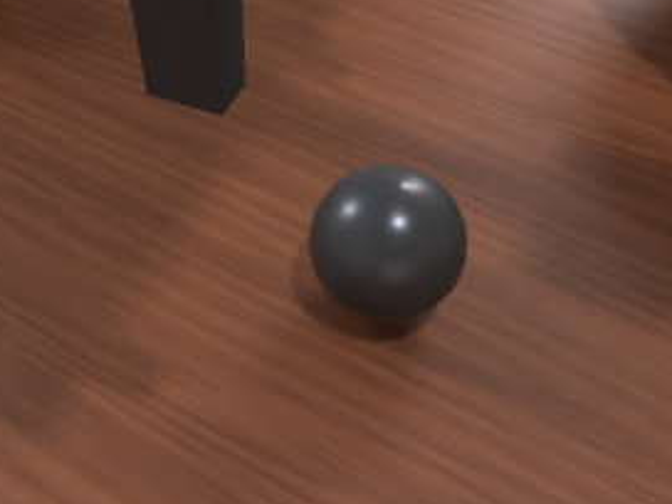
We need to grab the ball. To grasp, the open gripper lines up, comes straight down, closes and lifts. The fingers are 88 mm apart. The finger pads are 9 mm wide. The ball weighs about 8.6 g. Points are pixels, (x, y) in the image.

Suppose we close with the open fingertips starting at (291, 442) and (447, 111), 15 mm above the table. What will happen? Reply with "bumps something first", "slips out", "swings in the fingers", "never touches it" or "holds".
holds
